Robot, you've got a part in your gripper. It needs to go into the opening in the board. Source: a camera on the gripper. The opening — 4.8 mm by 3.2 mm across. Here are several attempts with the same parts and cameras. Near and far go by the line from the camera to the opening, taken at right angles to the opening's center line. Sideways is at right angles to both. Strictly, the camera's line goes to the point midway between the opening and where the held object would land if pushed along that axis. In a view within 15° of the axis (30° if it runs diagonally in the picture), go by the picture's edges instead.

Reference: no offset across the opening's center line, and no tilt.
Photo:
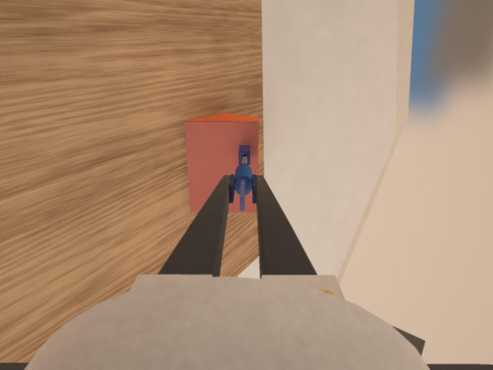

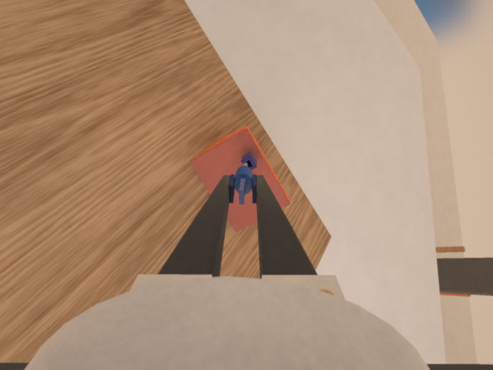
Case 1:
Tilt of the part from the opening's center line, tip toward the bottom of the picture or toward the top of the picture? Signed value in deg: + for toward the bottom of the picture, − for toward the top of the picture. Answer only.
+3
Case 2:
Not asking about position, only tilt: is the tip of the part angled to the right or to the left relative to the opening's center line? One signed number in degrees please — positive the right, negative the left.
-1
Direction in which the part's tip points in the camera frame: [0.01, -0.28, 0.96]

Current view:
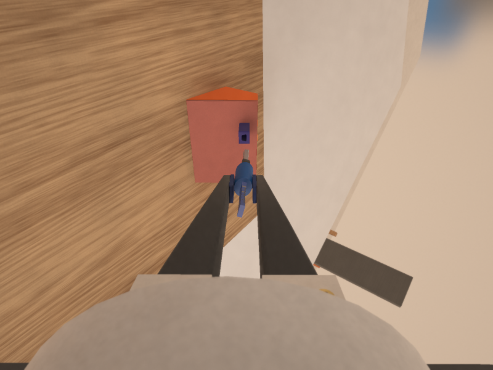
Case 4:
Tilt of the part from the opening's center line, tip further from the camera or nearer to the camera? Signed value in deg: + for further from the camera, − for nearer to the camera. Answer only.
+3
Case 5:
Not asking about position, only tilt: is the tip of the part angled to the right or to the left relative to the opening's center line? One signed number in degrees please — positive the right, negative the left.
+1
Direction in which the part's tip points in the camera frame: [0.02, -0.50, 0.86]

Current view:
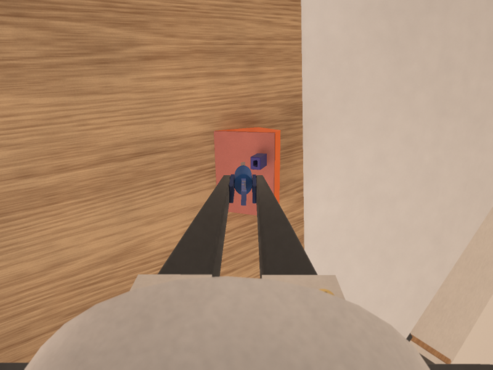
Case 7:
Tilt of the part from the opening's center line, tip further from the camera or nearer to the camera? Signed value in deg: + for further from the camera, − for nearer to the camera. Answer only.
+19
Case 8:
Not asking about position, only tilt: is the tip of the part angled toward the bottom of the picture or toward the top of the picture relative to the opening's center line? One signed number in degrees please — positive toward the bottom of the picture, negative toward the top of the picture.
-12
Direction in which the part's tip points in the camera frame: [-0.03, -0.29, 0.96]

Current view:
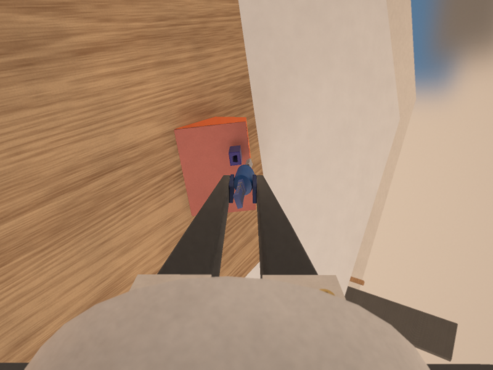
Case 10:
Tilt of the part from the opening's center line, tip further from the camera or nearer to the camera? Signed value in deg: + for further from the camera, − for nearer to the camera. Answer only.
+2
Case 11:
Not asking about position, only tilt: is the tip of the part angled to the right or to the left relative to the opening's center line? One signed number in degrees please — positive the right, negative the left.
+5
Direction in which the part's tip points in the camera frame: [0.08, -0.35, 0.93]

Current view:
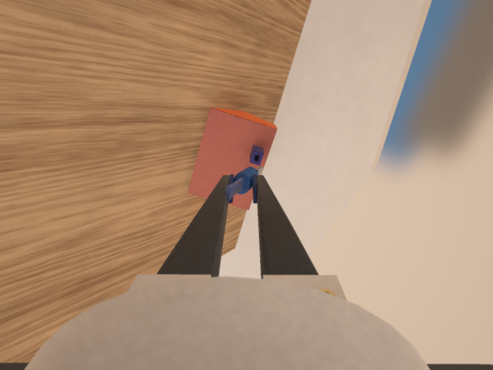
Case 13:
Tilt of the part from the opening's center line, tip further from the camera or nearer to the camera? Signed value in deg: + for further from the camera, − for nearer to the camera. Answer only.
+11
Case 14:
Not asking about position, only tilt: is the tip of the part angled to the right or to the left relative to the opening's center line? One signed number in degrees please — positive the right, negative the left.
+14
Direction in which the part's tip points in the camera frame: [0.26, -0.22, 0.94]

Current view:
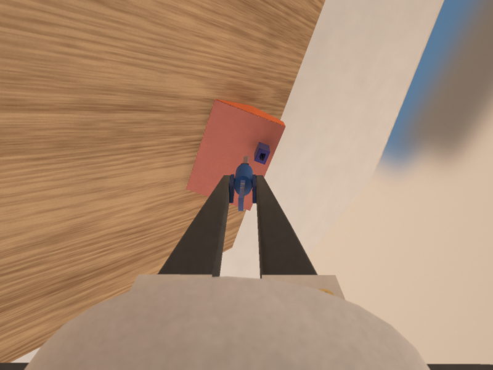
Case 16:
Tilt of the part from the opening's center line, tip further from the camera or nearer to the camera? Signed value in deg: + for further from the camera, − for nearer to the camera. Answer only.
0
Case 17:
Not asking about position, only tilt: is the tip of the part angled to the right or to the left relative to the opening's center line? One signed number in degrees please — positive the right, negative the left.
+1
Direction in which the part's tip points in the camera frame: [0.02, -0.39, 0.92]

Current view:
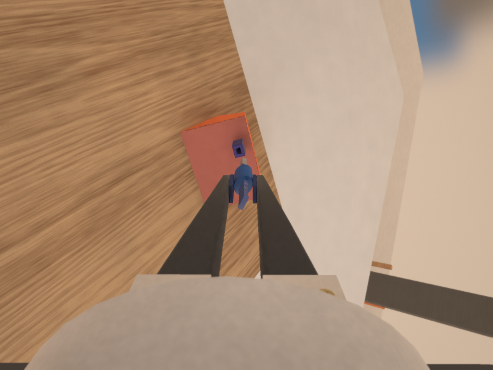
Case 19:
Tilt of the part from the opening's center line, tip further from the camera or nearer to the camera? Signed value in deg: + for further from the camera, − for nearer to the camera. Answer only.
+1
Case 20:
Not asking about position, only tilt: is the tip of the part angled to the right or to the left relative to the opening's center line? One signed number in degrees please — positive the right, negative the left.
-1
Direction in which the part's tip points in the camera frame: [-0.02, -0.37, 0.93]
